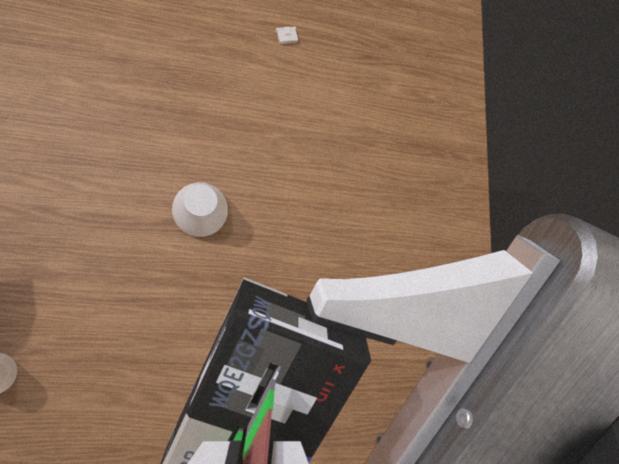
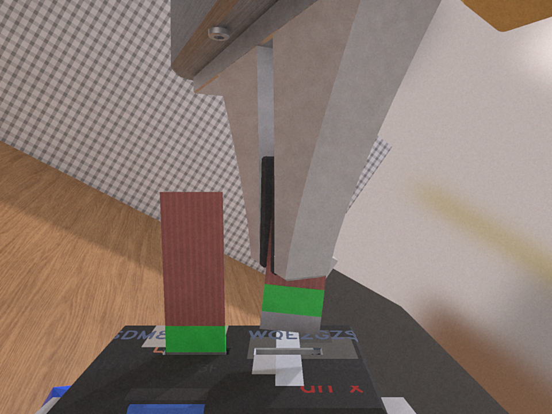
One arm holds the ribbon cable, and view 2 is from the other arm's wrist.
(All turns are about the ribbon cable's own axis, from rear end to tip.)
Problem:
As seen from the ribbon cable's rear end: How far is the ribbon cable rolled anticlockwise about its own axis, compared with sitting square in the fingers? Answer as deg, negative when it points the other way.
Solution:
-25
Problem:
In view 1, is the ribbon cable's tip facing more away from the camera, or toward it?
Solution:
away
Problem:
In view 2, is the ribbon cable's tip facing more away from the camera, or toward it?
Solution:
away
